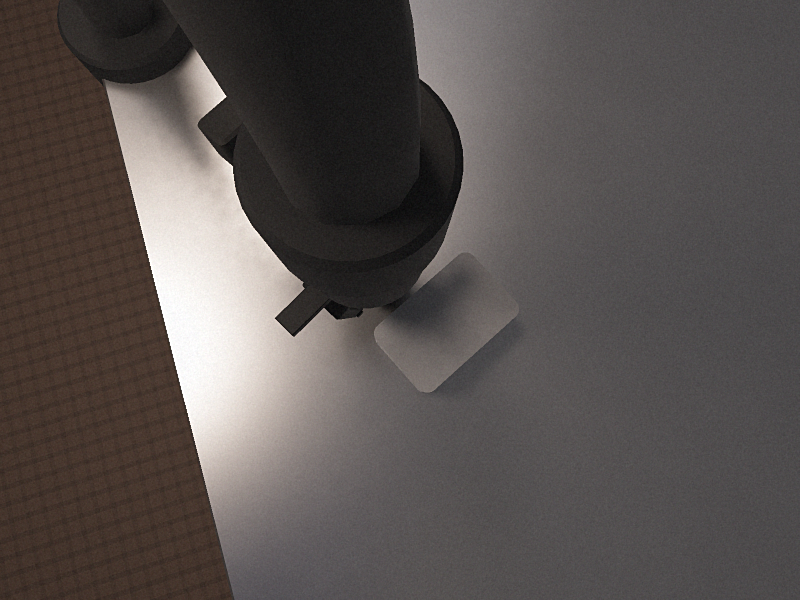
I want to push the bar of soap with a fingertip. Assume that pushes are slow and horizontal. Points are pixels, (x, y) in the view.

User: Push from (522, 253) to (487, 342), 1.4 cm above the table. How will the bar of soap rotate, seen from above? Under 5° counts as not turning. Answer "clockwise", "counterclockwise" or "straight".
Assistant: clockwise
